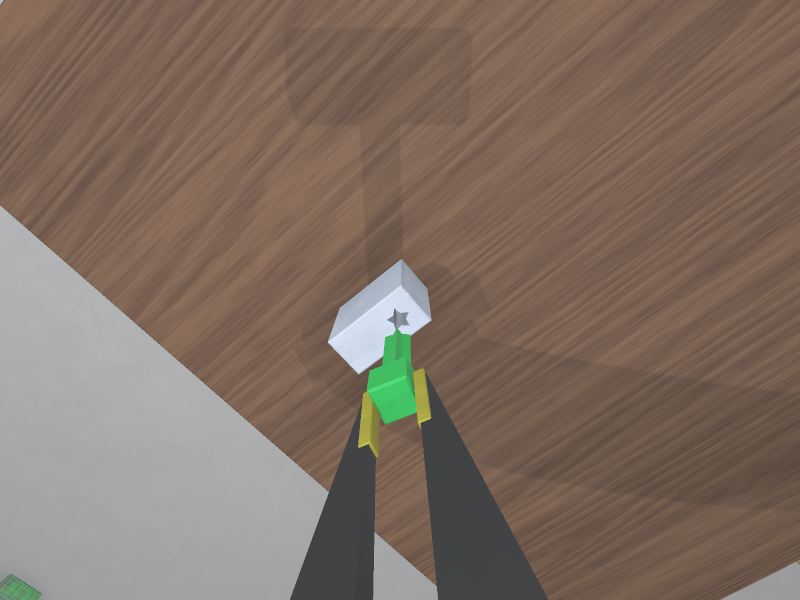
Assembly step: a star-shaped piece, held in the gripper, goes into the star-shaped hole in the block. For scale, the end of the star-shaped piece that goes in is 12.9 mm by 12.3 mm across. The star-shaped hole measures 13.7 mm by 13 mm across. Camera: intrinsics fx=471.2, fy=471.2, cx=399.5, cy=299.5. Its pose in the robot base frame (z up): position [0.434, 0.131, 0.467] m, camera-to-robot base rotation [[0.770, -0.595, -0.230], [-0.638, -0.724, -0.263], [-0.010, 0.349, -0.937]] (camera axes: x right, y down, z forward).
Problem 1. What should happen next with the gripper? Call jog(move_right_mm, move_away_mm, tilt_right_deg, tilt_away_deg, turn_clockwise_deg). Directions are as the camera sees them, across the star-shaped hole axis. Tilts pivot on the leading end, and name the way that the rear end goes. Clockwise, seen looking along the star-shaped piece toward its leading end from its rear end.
jog(0.1, 0.1, 0, 0, -15)
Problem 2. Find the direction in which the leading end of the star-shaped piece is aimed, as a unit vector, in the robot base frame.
[0.00, -0.01, -1.00]
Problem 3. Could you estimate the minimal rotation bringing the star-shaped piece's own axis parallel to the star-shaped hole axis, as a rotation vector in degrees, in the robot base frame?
[0, 0, 0]
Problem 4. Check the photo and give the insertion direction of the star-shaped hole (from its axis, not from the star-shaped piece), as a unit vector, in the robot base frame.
[0.00, 0.00, -1.00]
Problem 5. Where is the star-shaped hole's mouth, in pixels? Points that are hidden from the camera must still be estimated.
[399, 319]
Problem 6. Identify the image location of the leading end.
[398, 339]
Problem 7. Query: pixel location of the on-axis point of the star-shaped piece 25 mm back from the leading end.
[397, 362]
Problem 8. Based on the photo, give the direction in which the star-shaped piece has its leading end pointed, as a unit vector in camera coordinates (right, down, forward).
[0.01, -0.35, 0.94]
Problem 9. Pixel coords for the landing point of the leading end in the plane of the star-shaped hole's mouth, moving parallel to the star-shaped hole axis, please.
[398, 319]
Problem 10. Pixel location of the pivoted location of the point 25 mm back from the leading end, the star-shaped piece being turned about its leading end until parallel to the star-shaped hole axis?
[397, 362]
